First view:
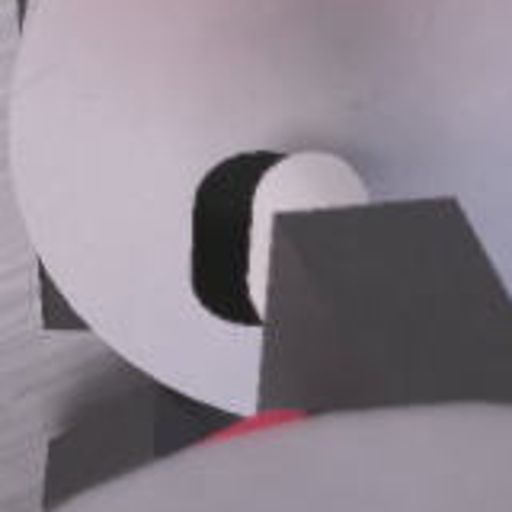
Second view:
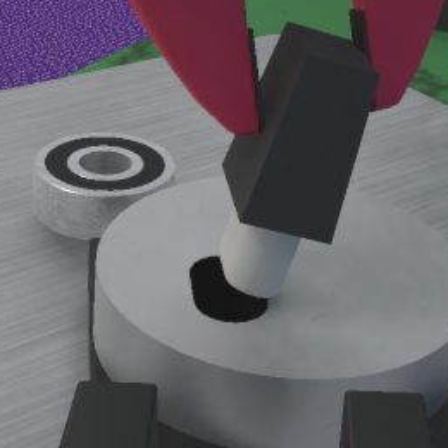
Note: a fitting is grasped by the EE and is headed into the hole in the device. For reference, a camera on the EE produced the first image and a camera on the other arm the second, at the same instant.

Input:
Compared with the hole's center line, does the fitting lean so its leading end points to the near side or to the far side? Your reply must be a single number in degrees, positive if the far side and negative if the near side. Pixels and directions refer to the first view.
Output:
+1
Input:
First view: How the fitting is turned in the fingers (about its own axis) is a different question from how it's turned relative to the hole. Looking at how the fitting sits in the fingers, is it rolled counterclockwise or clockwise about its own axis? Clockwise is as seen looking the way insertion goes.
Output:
clockwise
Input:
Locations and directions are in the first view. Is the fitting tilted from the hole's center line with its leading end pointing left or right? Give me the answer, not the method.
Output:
left
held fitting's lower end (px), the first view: (299, 234)
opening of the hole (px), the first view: (258, 244)
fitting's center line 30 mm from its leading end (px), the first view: (387, 386)
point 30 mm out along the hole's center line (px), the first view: (270, 411)
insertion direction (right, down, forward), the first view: [-0.12, -0.73, 0.67]
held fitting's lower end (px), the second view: (248, 271)
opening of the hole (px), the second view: (228, 287)
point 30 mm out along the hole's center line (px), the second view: (239, 170)
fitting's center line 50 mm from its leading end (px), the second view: (321, 73)
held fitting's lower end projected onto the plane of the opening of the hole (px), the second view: (247, 279)
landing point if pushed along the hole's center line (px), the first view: (298, 224)
